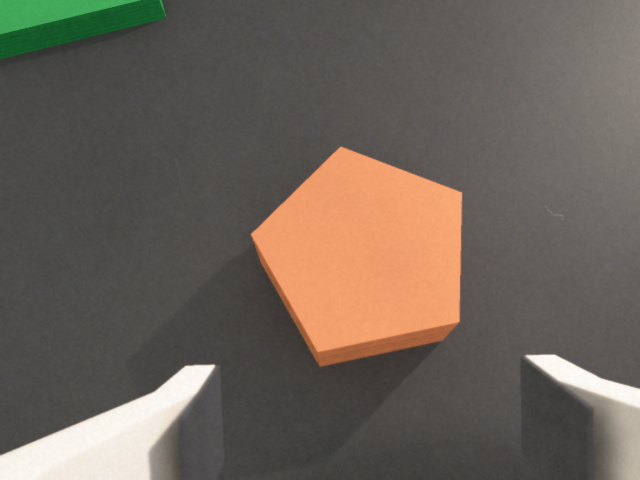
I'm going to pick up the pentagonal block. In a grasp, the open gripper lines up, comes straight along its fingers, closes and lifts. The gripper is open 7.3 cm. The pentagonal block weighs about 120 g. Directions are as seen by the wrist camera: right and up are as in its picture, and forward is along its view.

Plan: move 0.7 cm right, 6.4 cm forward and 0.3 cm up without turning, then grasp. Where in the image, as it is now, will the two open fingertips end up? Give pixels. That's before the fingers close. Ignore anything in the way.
(272, 350) and (475, 344)

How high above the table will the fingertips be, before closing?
2.2 cm

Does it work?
Yes
